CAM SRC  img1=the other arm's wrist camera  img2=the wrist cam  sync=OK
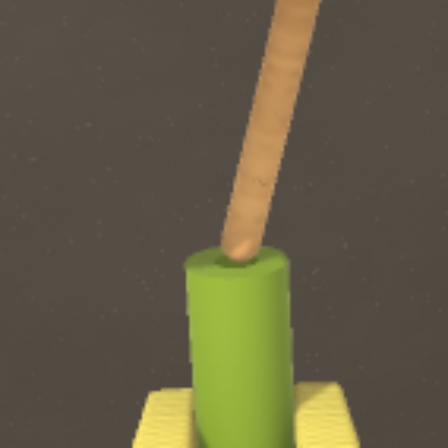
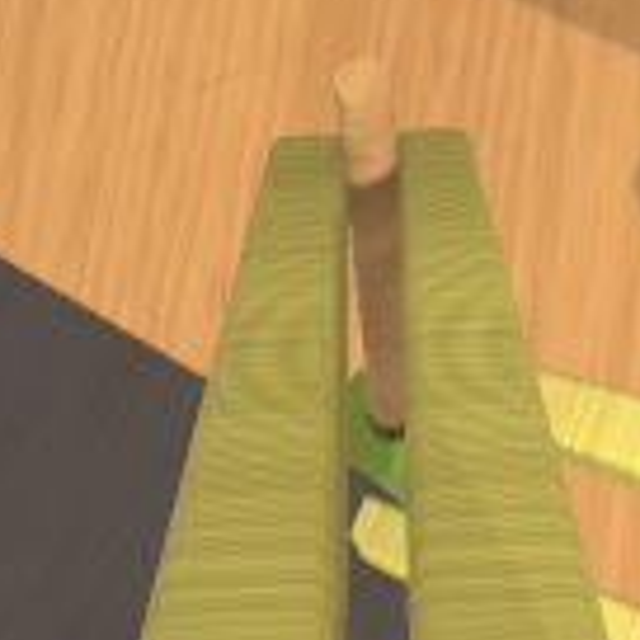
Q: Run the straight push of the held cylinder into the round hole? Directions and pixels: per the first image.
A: Not yet. Tilt the held cylinder's rear end 15° left and 9° away from the camera, pivoting on its tip. Then slide it straight in.
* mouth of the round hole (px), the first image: (236, 261)
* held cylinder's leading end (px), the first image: (236, 258)
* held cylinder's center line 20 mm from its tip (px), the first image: (276, 94)
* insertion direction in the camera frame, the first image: [0.05, 0.93, 0.35]
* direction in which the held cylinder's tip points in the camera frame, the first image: [-0.21, 0.85, 0.47]
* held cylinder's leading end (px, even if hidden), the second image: (393, 414)
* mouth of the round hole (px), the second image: (393, 415)
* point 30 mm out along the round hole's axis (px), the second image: (293, 322)
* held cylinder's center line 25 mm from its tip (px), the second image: (381, 284)
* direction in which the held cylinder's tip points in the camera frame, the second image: [0.05, 0.57, 0.82]
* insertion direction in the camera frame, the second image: [0.29, 0.39, 0.87]
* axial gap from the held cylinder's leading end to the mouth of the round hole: 0.0003 m
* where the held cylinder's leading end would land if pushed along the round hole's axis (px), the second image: (393, 414)
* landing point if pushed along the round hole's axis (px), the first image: (237, 261)
